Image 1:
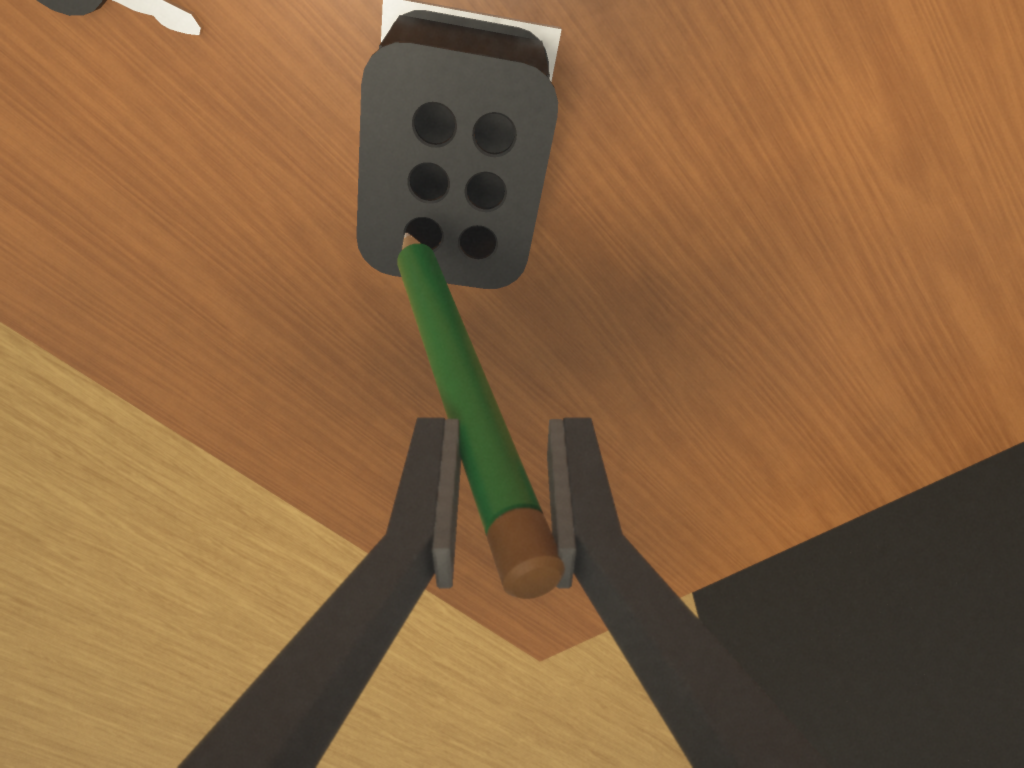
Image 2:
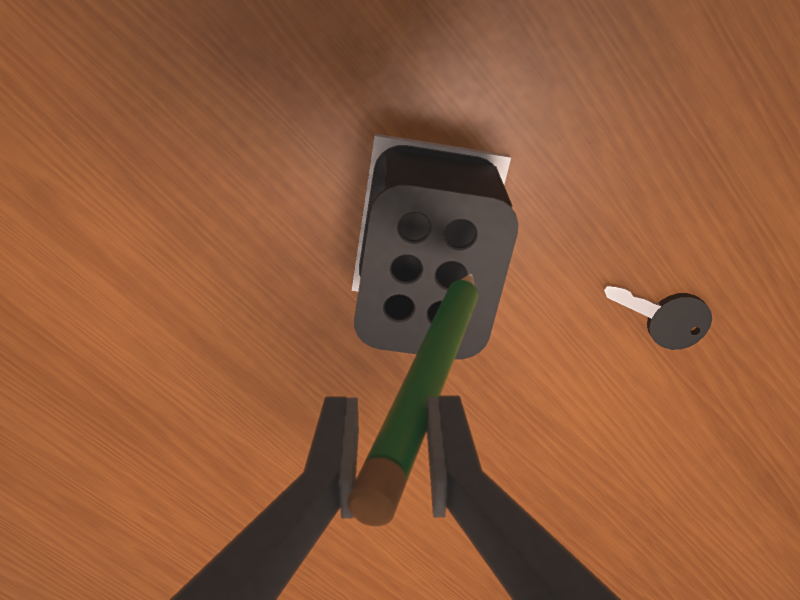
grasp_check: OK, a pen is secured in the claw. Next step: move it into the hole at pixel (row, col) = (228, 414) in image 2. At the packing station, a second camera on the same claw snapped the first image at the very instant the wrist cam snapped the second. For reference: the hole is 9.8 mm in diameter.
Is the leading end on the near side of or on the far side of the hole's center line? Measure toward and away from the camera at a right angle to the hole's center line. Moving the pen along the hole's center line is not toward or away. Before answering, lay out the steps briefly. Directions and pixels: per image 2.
Image 2: leading end at [471, 275], hole at [414, 228]
Image 1: leading end at [406, 234], hole at [477, 243]
Let g be the gap along the axis, d the offset away from image 2's camera, and s the offset to the right in image 2
s ≈ 15.1 mm
In image 2 it looks 15.4 mm out along the axis: 0.4 g + 0.91 d - 0.08 s = 15.4
In image 1 it looks -1.0 mm out along the axis: 0.44 g - 0.87 d + 0.22 s = -1.0
Solving: g = 14.1 mm, d = 12.1 mm
Answer: Far side
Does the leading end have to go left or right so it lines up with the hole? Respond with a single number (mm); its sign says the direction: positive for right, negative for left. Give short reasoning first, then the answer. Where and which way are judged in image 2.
Leading end at [471, 275], hole at [414, 228]
Gap along the axis ≈ 14.0 mm
Pushed straight in, it lands at [466, 255]
Its miss has a component of 47.8 px right
Scale that way ≈ 3.16 px/mm
Offset = 47.8 / 3.16 = 15.1 mm
Answer: -15.1
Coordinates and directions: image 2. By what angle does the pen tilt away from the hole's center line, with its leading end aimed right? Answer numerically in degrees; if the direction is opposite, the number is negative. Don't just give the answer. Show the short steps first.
Leading end at [471, 275]
50 mm back along its center line: [434, 359]
If it were straight, that would be at [491, 370]
The difference has a component of 55.3 px left
At about 4.16 px/mm, that's 55.3 / 4.16 = 13.3 mm
Its rear end leans asin(13.3 / 50) = 15° that way, so its leading end points right
Answer: 15
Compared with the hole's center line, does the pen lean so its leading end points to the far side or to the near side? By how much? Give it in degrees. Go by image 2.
Far side, 5°
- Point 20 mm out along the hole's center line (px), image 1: [475, 280]
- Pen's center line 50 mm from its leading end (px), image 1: [451, 353]
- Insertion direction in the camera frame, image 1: [0.00, -0.61, 0.79]
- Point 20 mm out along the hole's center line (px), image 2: [416, 255]
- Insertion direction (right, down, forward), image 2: [-0.01, -0.49, 0.87]
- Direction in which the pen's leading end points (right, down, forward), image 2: [0.27, -0.44, 0.86]
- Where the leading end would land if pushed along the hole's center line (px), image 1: [412, 211]
